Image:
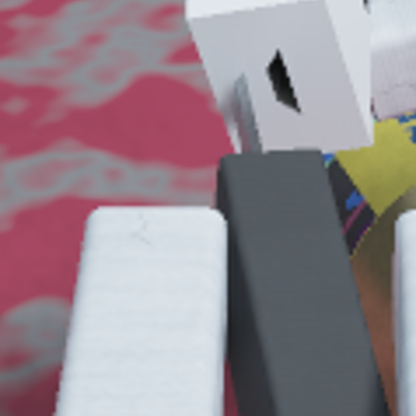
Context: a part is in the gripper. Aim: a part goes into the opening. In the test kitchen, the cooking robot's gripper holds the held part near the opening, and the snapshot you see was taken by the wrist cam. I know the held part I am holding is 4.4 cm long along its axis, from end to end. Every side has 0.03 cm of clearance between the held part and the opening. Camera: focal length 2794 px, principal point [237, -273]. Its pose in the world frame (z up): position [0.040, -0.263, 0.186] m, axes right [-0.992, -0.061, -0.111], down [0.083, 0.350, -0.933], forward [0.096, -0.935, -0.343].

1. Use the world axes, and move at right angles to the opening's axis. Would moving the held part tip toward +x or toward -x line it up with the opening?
-x
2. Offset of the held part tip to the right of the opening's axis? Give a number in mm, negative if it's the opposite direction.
-3
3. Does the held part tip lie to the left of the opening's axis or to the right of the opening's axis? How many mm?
Left, 3 mm
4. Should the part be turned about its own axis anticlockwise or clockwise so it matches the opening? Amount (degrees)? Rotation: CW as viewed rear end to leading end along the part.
Anticlockwise, 18 deg
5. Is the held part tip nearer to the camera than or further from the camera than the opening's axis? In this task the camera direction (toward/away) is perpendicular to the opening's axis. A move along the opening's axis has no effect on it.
Further
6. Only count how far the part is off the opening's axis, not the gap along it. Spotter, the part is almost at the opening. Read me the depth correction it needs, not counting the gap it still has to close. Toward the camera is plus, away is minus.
+1 mm
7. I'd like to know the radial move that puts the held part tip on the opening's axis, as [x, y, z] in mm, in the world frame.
[-3.2, 0.1, 0.5]
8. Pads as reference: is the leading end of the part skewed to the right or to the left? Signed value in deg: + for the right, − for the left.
-10
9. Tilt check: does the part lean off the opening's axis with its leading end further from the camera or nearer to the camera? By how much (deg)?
Further, 3 deg
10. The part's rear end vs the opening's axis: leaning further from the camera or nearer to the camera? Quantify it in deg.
Nearer, 3 deg
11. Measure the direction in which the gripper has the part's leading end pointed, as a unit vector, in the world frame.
[0.19, -0.94, 0.28]
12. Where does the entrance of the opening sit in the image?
[281, 83]
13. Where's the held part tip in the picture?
[237, 94]
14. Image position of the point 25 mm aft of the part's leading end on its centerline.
[297, 354]
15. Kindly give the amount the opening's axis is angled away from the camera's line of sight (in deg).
46 deg
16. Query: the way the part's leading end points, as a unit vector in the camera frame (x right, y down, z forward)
[-0.16, -0.58, 0.80]
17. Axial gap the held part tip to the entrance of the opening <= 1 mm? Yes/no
Yes
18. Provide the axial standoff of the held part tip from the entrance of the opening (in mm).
0 mm
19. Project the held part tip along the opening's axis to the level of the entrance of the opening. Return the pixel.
[237, 91]
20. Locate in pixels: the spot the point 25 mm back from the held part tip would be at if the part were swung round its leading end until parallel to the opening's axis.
[228, 369]
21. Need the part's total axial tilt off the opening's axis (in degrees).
11 deg
